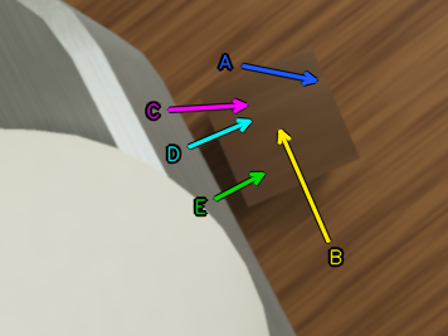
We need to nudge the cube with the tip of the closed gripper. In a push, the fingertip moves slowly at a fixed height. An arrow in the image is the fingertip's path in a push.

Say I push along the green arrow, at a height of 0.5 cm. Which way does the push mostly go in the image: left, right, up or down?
right

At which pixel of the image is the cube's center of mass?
[279, 128]

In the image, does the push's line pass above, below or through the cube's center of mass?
Below it

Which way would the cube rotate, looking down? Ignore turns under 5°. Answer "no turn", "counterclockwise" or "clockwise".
counterclockwise
